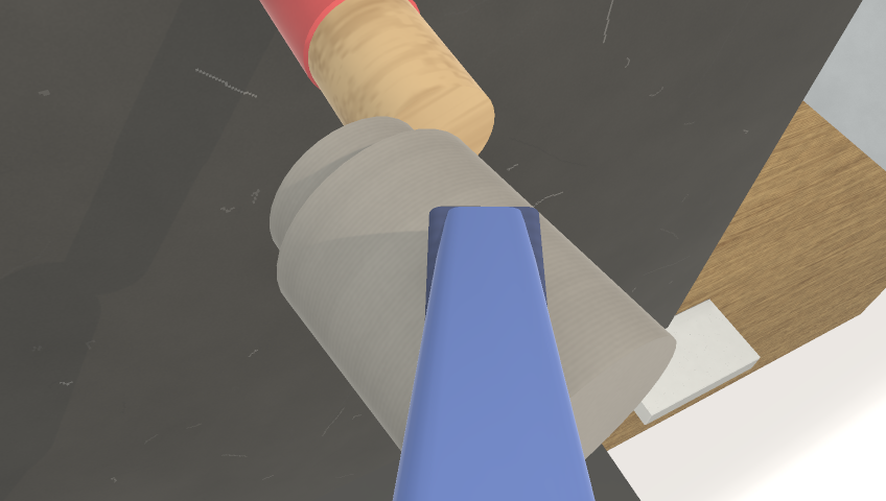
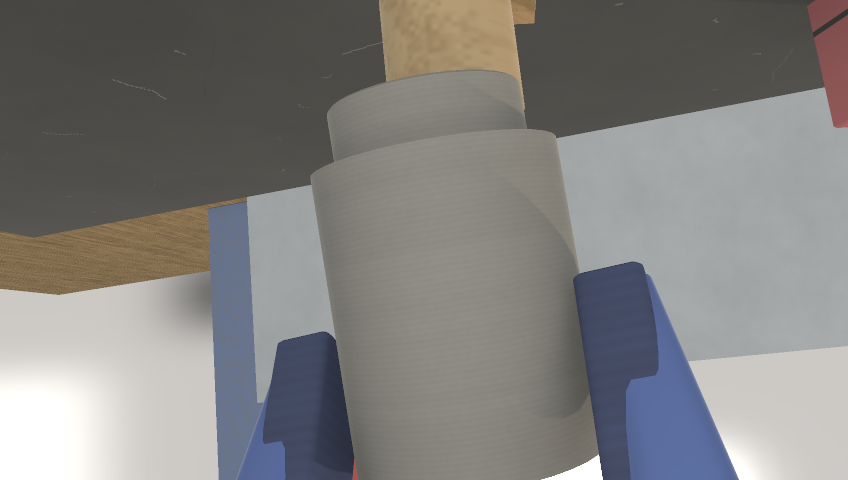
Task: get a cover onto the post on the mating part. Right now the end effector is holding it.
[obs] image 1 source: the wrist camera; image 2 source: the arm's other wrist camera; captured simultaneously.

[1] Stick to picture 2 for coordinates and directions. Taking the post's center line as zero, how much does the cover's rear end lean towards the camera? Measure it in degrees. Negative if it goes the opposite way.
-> -9
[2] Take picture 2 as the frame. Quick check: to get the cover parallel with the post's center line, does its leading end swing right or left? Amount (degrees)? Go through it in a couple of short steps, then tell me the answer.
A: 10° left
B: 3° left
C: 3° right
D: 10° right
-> Leading end at (422, 100)
30 mm back along its center line: (458, 315)
If it were straight, that would be at (445, 316)
The difference has a component of 12.9 px right
At about 7.5 px/mm, that's 12.9 / 7.5 = 1.7 mm
Its rear end leans asin(1.7 / 30) = 3° that way, so its leading end points left
Final answer: C
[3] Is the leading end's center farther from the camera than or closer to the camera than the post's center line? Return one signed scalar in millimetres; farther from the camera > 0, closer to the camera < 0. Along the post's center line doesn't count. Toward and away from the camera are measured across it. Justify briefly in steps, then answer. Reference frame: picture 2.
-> Picture 2: leading end at (422, 100), post at (457, 117)
Picture 1: leading end at (348, 191), post at (435, 142)
Let g be the gap along the axis, d the offset away from picture 2's camera, and s the offset to the right in picture 2
s ≈ -4.8 mm
In picture 2 it looks -2.8 mm out along the axis: 0.94 g + 0.35 d + 0.01 s = -2.8
In picture 1 it looks -14.8 mm across the axis (right is positive): 0.74 d + 0.67 s = -14.8
Solving: g = 2.9 mm, d = -15.7 mm
Final answer: -15.7
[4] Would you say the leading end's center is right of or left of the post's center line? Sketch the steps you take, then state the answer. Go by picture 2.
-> Leading end at (422, 100), post at (457, 117)
Gap along the axis ≈ 2.9 mm
Pushed straight on, it lands at (420, 81)
Its miss has a component of 32.2 px left
Scale that way ≈ 6.68 px/mm
Offset = 32.2 / 6.68 = 4.8 mm
Final answer: left
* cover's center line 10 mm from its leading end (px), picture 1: (386, 233)
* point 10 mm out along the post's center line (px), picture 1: (466, 184)
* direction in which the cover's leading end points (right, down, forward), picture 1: [-0.61, -0.64, 0.46]
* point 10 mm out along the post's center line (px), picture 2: (464, 176)
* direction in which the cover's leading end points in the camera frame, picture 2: [-0.16, -0.99, 0.05]
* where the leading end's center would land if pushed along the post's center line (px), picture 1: (340, 178)
